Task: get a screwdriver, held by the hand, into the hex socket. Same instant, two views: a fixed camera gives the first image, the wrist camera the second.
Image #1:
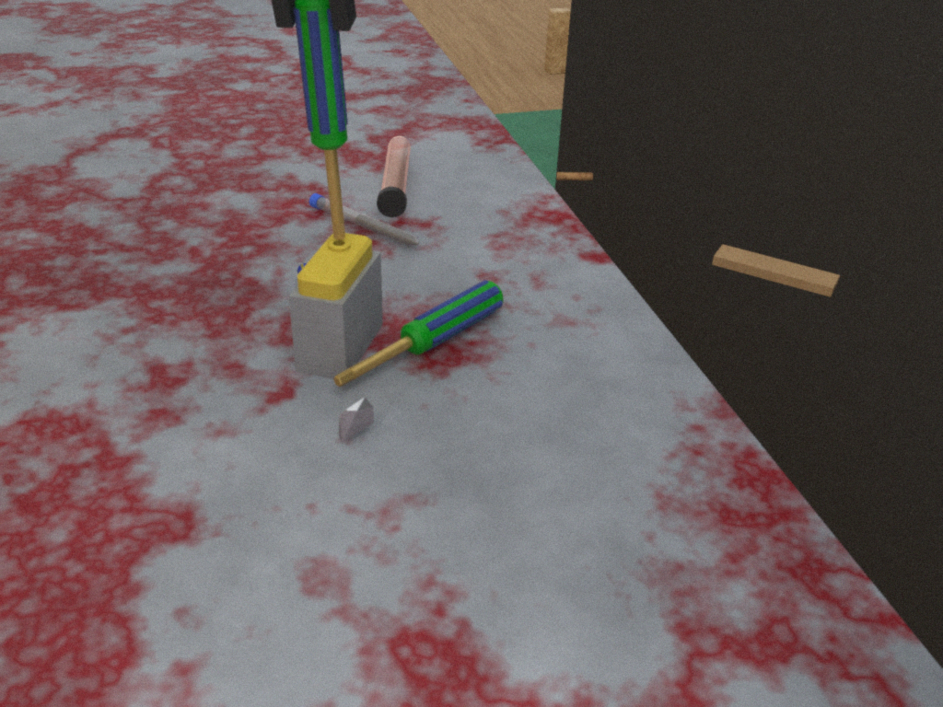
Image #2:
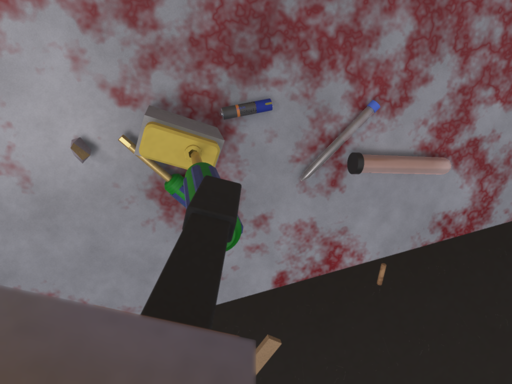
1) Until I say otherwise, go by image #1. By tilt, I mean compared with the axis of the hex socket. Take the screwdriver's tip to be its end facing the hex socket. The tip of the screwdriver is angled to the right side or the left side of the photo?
It is angled to the right side.
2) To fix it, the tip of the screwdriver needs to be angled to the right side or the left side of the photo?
It needs to be angled to the left side.
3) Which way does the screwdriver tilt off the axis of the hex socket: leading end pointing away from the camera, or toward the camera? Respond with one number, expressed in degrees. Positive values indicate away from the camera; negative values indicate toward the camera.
-1
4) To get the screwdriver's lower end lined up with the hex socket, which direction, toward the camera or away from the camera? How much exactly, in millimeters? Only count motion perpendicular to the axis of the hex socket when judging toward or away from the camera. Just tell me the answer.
Toward, 1 mm
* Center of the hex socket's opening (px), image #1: x=339, y=243
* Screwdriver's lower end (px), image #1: x=339, y=237
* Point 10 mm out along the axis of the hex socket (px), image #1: x=338, y=226
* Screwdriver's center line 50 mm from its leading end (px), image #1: x=330, y=151
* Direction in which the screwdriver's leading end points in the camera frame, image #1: [0.02, 0.83, 0.56]
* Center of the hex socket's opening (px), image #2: x=193, y=154
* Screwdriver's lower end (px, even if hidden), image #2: x=195, y=155
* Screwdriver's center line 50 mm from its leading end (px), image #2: x=200, y=175
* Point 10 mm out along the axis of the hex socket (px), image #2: x=193, y=157
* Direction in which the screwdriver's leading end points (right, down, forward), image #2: [-0.23, -0.33, 0.92]
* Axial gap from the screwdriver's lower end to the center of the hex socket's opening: 2 mm
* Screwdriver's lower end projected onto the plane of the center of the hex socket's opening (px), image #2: x=195, y=154
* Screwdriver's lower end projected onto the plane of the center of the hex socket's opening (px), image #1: x=339, y=241
